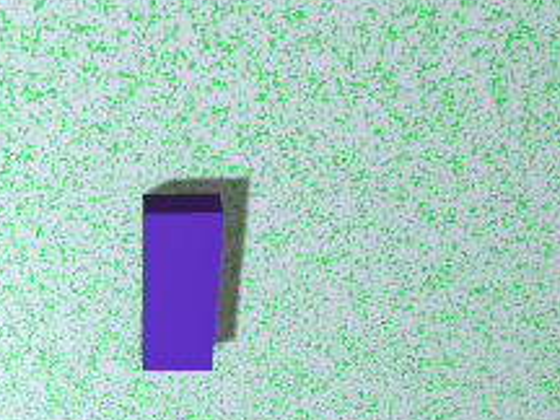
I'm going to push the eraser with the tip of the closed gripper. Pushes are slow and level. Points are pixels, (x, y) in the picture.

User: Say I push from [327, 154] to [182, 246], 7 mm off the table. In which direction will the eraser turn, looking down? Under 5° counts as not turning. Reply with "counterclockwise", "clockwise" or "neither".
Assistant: counterclockwise
